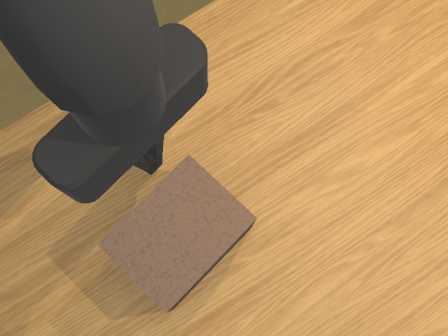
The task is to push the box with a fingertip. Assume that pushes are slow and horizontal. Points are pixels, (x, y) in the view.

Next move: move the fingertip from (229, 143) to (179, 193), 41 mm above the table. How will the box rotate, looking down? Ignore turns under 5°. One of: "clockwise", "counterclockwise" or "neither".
counterclockwise
